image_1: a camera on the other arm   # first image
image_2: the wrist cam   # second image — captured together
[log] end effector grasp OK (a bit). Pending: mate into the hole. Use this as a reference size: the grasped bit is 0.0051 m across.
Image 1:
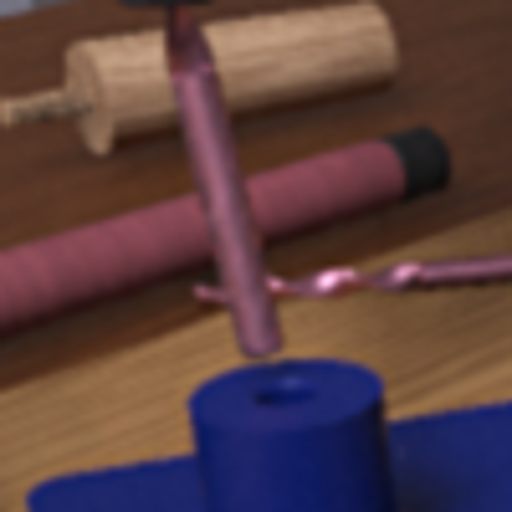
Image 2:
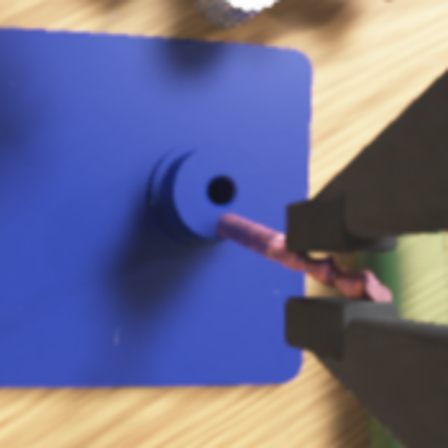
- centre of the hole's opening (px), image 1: [285, 392]
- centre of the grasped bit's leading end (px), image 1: [263, 352]
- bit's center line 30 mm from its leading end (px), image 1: [195, 79]
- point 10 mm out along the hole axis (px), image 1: [274, 305]
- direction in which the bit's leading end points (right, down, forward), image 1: [0.17, 0.92, 0.36]
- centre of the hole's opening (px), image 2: [221, 191]
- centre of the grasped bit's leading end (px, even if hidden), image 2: [226, 225]
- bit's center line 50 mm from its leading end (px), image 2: [326, 269]
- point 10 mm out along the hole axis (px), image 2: [233, 190]
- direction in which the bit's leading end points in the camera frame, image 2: [-0.42, -0.20, 0.89]
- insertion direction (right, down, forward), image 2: [-0.34, -0.06, 0.94]
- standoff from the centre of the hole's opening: 2.3 mm
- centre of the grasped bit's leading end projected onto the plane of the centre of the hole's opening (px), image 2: [224, 224]
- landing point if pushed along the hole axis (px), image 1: [266, 371]
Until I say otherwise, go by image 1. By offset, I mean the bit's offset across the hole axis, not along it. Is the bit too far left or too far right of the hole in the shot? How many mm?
Left, 1.8 mm
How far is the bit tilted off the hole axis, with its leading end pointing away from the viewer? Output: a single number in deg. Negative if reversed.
-7
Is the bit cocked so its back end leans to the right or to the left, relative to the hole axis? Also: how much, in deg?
left, 6°
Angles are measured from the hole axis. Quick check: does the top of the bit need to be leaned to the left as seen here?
No.
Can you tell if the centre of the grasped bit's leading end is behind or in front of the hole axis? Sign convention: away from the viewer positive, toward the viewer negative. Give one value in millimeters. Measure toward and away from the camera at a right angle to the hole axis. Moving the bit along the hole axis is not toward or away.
+7.1
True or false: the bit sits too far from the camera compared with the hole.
True
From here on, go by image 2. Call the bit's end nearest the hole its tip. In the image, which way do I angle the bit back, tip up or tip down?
Tip down
